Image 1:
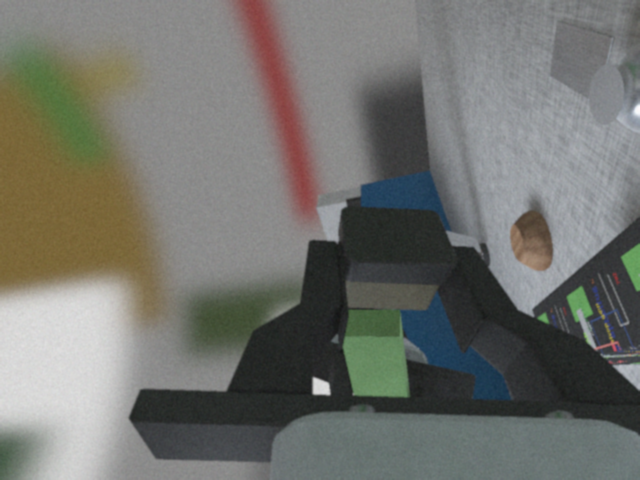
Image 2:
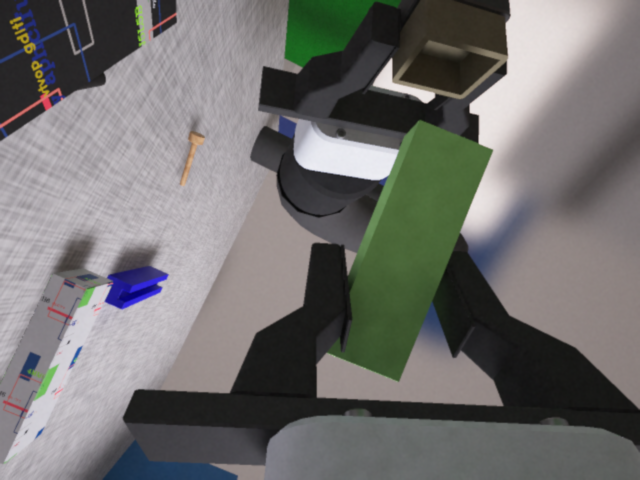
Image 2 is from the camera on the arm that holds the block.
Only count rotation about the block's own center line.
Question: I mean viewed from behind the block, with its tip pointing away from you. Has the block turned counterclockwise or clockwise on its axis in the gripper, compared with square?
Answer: counterclockwise

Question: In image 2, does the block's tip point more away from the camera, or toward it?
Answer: away

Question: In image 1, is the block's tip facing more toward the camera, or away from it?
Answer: toward

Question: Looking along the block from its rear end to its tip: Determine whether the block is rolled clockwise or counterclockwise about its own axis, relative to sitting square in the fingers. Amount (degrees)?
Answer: 2° counterclockwise
